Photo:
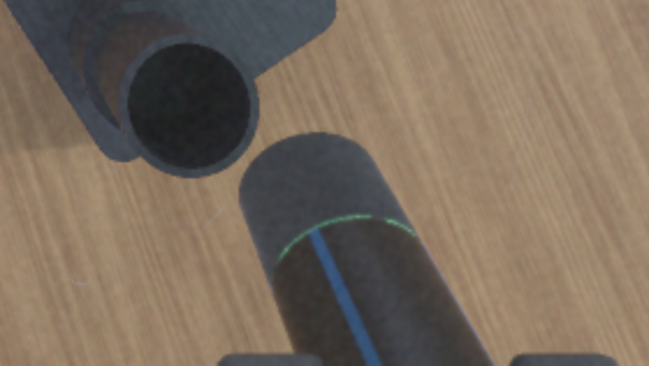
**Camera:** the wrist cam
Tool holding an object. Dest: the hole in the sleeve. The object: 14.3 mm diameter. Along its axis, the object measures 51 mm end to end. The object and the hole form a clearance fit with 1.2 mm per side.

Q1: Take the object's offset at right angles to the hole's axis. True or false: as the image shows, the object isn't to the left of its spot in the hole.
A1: True
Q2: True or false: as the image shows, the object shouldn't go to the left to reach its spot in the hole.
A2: False
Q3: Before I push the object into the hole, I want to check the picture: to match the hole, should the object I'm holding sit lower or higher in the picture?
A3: higher
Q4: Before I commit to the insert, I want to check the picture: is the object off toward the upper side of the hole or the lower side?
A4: It's off toward the lower side in the picture.
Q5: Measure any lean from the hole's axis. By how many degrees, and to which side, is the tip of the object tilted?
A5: 2° to the left
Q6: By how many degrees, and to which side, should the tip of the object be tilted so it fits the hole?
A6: 2° to the right
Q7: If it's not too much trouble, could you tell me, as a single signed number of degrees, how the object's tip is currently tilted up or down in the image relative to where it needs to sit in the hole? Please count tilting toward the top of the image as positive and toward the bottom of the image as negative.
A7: +26°
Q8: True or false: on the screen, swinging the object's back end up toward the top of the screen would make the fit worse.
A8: False
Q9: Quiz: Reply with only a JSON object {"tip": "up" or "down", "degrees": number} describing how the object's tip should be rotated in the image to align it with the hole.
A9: {"tip": "down", "degrees": 26}
